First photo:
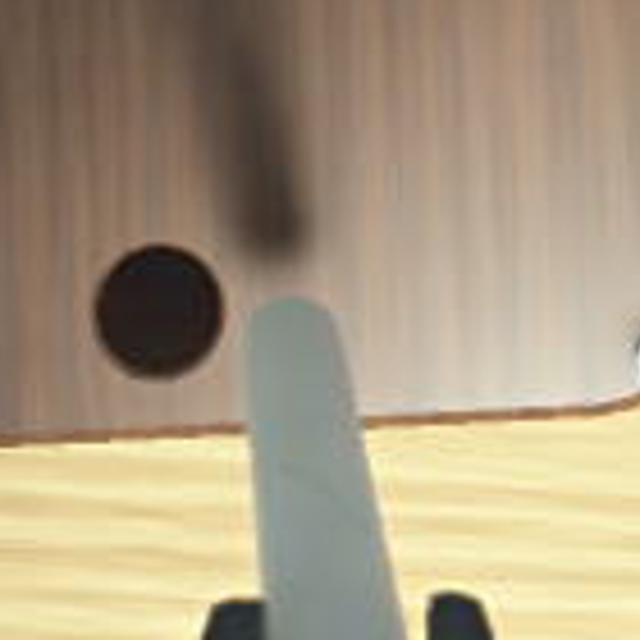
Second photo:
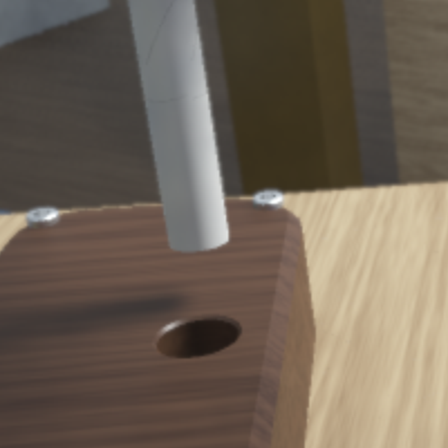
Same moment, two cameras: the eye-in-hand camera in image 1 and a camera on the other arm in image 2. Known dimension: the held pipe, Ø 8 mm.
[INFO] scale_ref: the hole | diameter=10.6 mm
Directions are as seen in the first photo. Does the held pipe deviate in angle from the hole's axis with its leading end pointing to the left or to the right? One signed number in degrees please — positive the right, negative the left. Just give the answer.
-5
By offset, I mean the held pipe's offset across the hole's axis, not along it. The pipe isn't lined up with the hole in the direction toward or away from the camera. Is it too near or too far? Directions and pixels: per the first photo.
Too near
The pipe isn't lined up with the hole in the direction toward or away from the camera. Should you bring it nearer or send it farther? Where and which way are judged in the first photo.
Farther
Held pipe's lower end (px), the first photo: (291, 347)
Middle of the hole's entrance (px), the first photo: (158, 311)
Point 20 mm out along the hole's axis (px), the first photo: (126, 424)
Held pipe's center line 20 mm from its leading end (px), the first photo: (310, 472)
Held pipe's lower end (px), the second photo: (199, 241)
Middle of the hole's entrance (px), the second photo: (197, 335)
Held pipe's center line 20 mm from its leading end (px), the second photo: (176, 100)
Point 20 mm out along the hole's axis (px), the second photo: (172, 197)
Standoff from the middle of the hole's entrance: 0.008 m
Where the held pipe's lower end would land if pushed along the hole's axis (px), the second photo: (208, 295)
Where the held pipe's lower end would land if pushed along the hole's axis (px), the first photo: (294, 304)
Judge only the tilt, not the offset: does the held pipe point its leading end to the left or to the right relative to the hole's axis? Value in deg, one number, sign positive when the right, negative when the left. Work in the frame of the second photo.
-1
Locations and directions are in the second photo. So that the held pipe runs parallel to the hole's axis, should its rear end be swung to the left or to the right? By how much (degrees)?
1 degree left
